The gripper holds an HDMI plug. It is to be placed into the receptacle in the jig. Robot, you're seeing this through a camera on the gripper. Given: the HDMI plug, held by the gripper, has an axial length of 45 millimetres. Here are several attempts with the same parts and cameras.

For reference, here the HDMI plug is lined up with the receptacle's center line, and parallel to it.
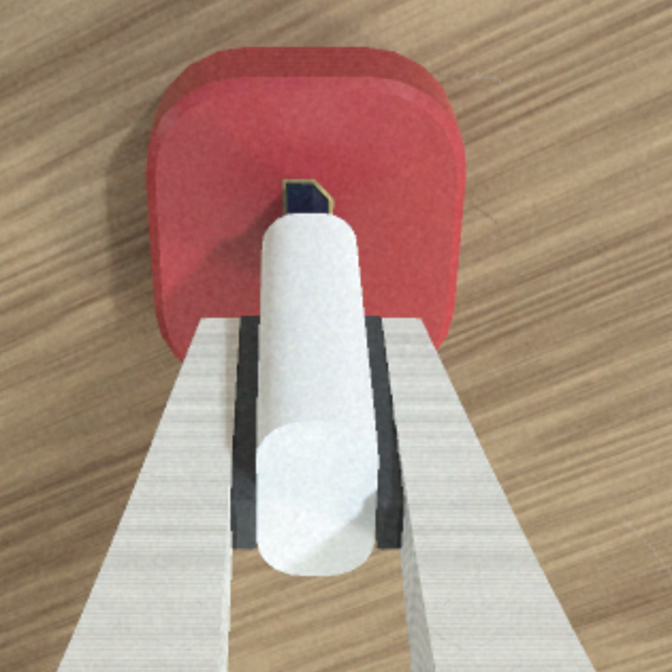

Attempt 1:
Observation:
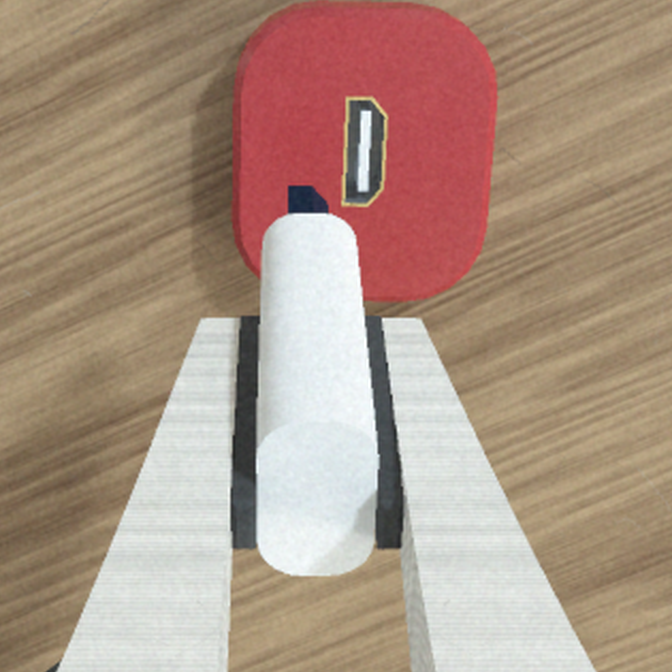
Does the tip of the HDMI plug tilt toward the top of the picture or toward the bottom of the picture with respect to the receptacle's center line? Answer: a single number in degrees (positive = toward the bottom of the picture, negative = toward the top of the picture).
-12.9
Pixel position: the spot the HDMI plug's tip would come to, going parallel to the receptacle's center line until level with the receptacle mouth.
[304, 177]

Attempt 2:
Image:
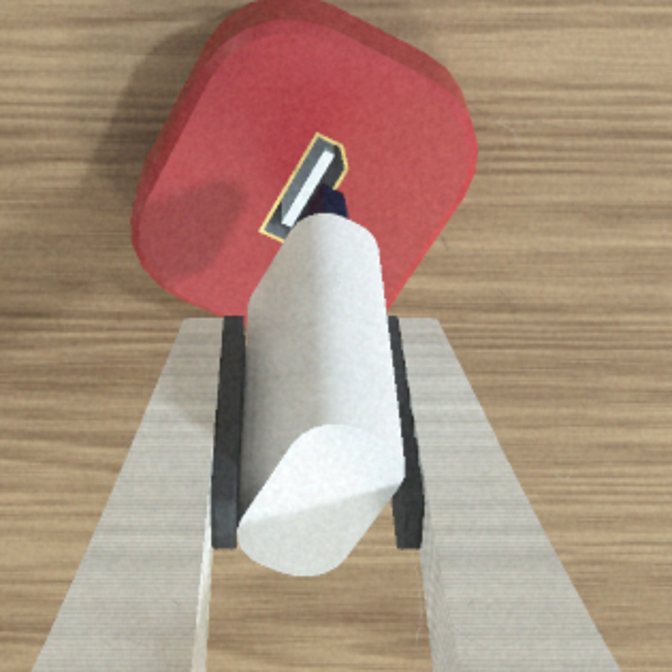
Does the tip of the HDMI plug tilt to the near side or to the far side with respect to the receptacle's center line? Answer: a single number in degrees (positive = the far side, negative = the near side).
-0.3
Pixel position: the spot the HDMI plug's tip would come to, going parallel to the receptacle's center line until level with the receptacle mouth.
[308, 192]

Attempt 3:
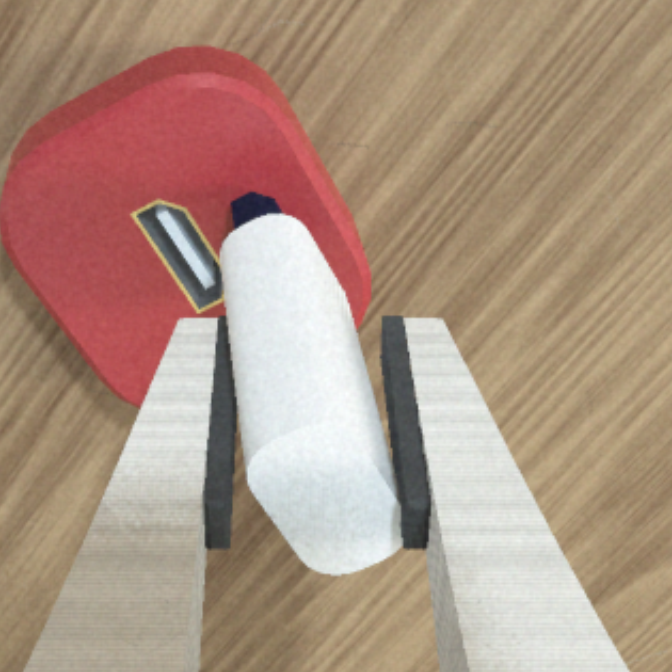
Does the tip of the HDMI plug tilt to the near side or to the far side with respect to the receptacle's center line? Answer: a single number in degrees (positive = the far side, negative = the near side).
-2.1
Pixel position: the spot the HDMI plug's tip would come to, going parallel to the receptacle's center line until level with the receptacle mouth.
[275, 236]

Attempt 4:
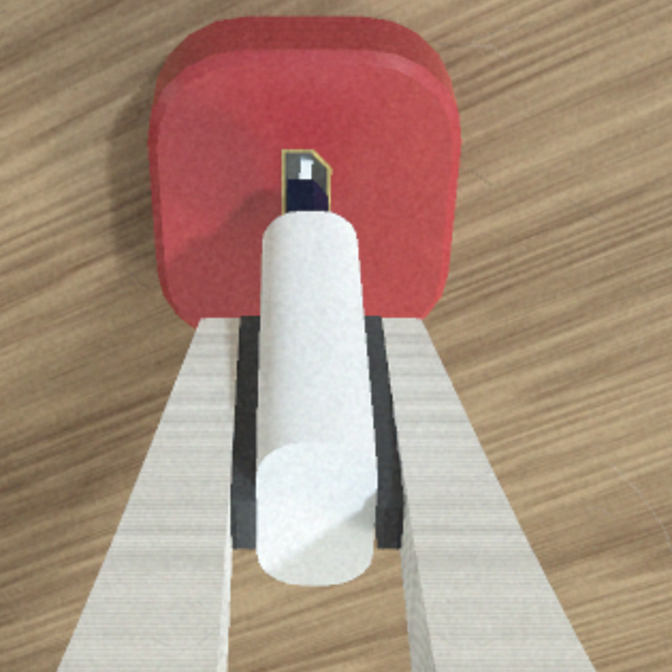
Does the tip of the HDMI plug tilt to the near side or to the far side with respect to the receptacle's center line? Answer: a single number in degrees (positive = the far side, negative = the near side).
0.8
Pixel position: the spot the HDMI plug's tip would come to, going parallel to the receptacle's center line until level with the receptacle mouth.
[307, 205]

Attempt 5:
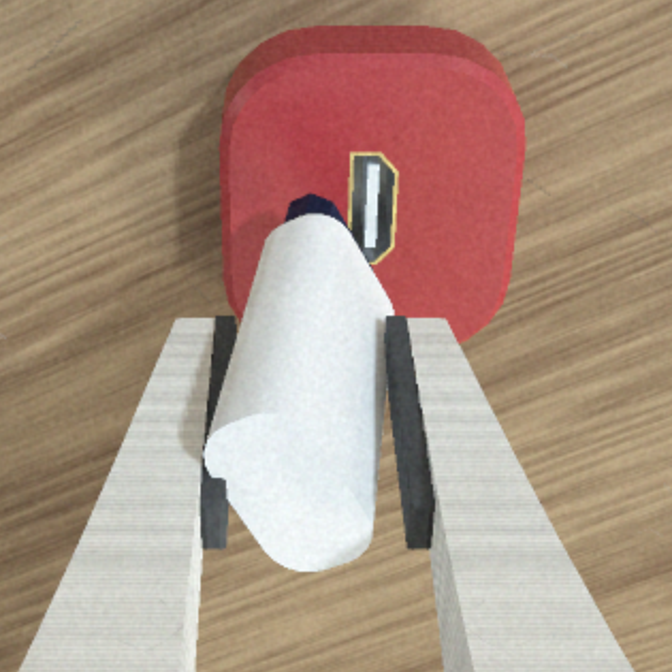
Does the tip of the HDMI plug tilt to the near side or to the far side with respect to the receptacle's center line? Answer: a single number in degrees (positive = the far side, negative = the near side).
2.4
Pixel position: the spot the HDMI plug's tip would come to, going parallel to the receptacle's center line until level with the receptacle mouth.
[334, 210]

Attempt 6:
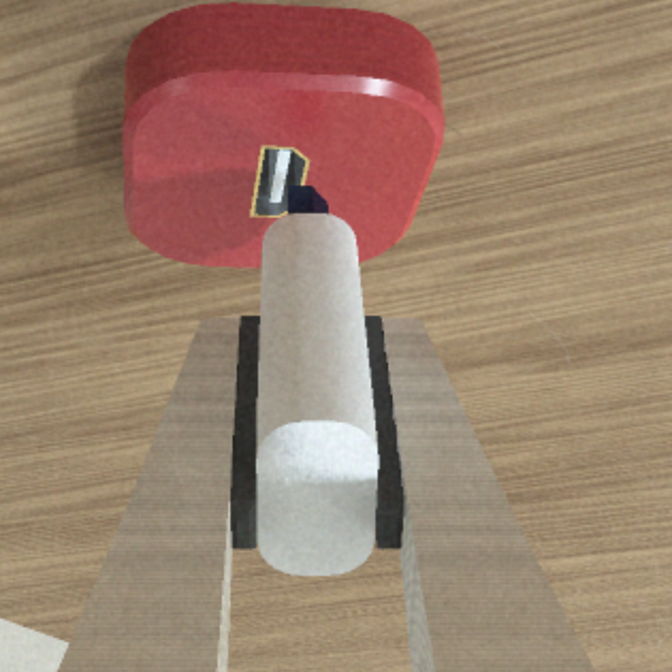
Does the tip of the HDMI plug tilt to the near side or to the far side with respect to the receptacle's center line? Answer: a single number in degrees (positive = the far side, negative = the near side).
31.0
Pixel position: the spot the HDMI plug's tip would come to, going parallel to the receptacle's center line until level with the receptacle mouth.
[305, 185]

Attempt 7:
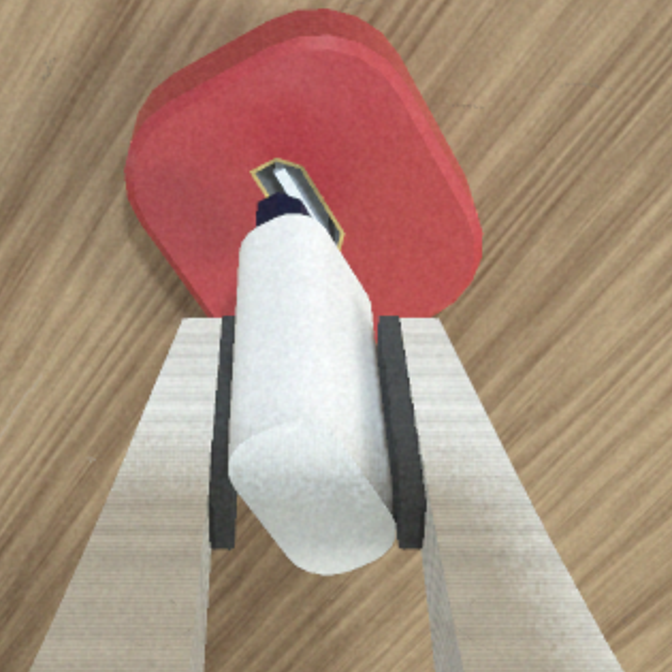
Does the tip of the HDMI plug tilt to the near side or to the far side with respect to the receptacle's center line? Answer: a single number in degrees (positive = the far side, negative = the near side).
0.0
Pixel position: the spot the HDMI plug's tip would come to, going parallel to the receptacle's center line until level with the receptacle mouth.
[303, 212]
